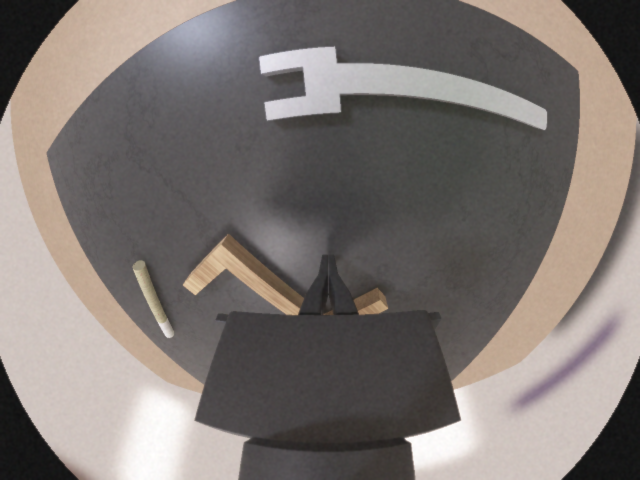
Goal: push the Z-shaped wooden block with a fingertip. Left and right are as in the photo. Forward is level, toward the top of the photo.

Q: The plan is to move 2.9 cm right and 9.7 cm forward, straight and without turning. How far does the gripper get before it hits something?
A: All the way

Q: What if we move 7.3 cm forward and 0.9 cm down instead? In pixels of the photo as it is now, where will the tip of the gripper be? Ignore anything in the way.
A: (330, 162)

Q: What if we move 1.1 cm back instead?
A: (327, 277)

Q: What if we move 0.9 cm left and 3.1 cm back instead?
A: (316, 295)

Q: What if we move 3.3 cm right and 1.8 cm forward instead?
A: (376, 246)
